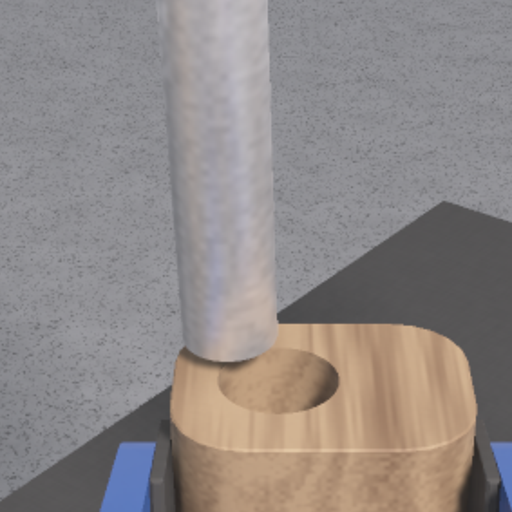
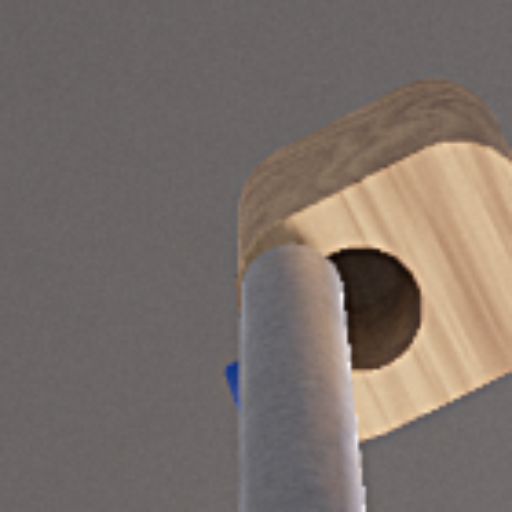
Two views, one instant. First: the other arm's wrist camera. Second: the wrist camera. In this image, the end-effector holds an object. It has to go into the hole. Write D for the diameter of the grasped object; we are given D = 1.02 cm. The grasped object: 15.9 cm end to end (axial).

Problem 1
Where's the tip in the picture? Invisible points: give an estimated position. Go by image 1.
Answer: [230, 334]

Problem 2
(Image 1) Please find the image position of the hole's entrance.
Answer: [278, 379]

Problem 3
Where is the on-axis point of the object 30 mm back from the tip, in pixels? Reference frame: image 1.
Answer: [215, 69]

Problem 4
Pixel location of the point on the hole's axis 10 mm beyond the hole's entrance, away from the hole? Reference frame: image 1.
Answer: [278, 296]

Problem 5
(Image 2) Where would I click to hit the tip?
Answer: [291, 294]

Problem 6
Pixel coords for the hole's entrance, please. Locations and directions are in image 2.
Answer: [359, 309]

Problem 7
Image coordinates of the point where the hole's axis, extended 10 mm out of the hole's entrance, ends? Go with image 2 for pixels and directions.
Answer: [363, 332]

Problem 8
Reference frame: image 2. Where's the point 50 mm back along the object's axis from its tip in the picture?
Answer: [299, 454]

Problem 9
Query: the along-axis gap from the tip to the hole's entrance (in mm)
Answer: 2 mm

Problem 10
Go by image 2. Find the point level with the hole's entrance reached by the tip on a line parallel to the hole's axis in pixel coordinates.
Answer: [291, 288]

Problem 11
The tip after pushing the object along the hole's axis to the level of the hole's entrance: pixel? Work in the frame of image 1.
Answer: [230, 354]

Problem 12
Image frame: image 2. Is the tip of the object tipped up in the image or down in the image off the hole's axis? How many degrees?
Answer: up, 2.7°

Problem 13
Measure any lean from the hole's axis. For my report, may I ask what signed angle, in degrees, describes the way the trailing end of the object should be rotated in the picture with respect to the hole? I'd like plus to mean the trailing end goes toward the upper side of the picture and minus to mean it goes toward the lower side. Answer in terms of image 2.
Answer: +2.7°

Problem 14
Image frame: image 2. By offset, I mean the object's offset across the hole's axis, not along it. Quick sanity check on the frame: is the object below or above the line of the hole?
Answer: Above

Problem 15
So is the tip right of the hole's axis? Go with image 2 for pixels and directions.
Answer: no

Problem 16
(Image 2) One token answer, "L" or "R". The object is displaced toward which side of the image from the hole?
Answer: L
